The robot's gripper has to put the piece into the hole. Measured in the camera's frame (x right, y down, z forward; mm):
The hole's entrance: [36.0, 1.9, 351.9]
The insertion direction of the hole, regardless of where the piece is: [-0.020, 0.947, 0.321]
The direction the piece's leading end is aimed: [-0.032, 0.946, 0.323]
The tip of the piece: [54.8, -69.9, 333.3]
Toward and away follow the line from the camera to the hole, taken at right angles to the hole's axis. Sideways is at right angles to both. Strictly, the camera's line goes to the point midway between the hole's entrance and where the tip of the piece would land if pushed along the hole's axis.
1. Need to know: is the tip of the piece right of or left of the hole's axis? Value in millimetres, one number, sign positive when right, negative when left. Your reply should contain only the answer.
16.4
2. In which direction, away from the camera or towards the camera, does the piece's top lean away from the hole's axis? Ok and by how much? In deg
0.0 degrees
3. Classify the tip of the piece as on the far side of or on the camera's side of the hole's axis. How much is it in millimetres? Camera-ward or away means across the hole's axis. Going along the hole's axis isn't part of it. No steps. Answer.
far side, 7.8 mm
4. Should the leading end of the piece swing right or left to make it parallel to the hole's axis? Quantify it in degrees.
right, 0.7 degrees
